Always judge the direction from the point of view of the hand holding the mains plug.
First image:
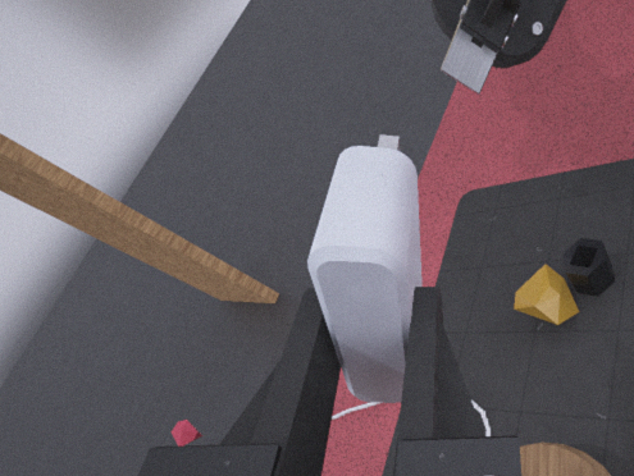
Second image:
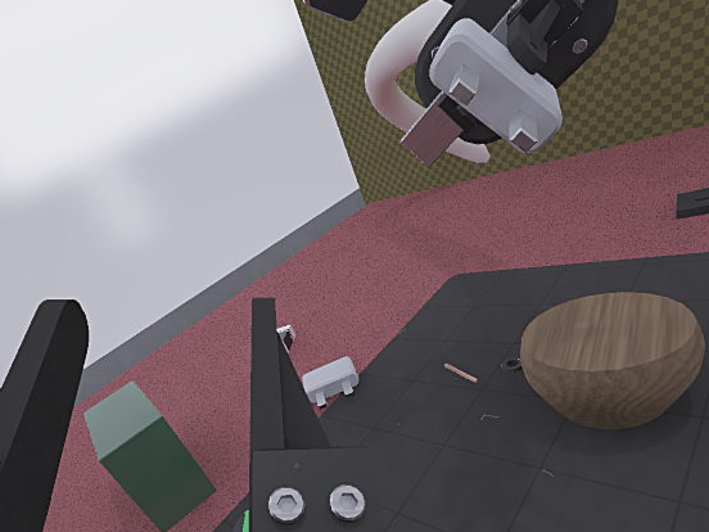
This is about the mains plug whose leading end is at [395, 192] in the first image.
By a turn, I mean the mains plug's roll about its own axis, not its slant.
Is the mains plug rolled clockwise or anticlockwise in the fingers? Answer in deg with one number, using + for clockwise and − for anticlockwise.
5
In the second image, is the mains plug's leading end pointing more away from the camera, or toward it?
Toward
